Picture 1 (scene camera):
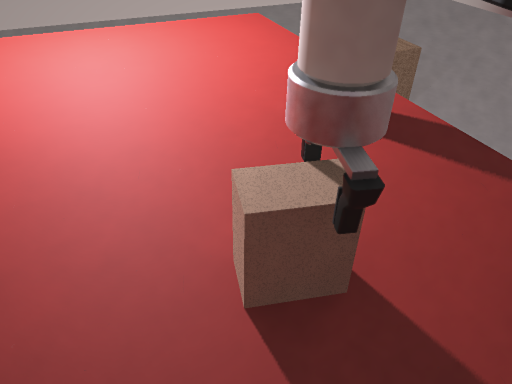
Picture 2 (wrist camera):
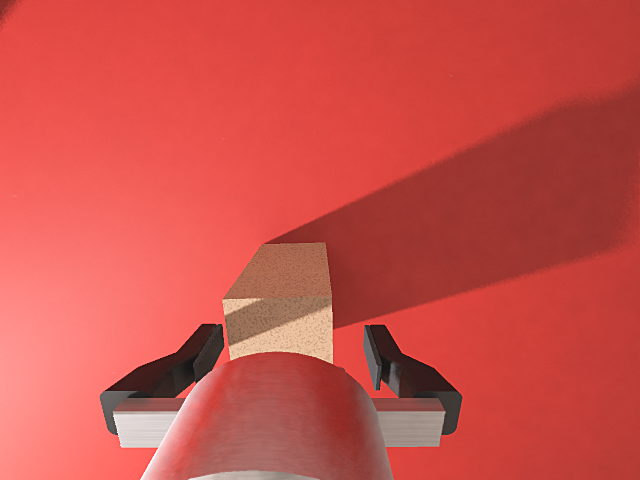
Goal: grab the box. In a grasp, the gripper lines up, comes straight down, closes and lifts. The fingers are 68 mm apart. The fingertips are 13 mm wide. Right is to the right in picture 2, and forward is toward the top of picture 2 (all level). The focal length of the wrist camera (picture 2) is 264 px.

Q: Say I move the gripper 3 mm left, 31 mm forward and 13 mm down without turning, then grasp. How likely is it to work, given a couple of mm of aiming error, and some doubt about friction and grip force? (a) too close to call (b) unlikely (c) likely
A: b

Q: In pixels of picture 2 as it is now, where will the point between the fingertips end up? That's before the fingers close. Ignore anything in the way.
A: (288, 265)

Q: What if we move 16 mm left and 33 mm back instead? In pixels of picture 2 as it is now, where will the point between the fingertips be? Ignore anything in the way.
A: (265, 390)

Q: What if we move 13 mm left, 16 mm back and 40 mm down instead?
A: (278, 319)

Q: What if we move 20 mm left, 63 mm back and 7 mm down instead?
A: (263, 423)

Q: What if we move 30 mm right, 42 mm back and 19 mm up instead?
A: (358, 437)

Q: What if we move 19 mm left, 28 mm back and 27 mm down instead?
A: (267, 348)

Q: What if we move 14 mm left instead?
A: (265, 335)

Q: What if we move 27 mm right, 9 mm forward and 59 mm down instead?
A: (339, 272)
